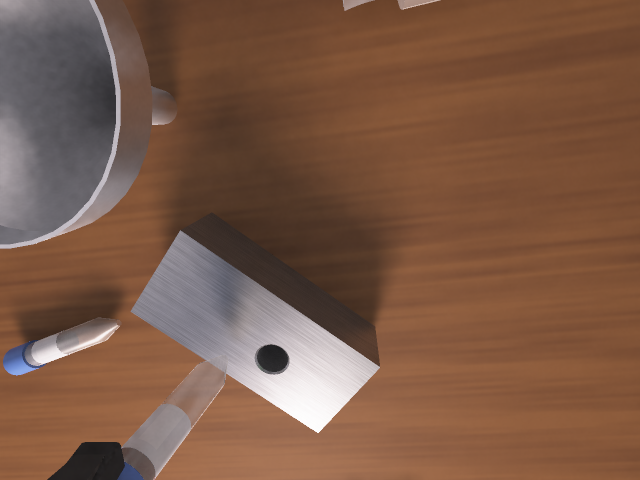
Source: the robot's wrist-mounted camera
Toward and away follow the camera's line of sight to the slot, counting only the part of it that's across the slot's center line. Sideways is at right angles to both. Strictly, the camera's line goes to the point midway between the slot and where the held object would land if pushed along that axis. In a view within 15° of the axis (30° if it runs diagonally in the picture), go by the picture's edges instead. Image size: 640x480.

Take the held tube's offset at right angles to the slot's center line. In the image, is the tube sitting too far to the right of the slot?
No
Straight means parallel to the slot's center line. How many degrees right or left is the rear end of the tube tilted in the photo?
8.4° left.
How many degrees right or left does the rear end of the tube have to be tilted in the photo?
8.4° right.
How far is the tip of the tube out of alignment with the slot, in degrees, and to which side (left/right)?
8.4 degrees, right
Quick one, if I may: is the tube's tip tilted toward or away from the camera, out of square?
Toward
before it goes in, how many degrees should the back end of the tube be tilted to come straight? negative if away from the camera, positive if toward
+4.8°
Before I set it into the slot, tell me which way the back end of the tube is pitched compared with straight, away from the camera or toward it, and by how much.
Away from the camera by 4.8°
